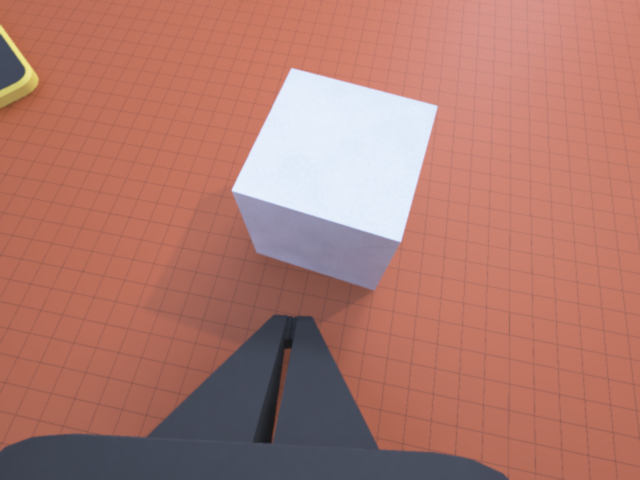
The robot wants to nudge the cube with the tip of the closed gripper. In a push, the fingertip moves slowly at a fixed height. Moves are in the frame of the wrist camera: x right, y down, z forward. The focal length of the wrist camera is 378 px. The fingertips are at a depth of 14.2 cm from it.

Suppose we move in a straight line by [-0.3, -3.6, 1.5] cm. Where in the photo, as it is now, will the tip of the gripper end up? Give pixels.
[288, 226]

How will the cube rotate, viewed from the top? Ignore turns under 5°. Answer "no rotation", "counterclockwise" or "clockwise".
clockwise

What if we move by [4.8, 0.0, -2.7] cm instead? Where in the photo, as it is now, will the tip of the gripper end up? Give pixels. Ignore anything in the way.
[443, 340]
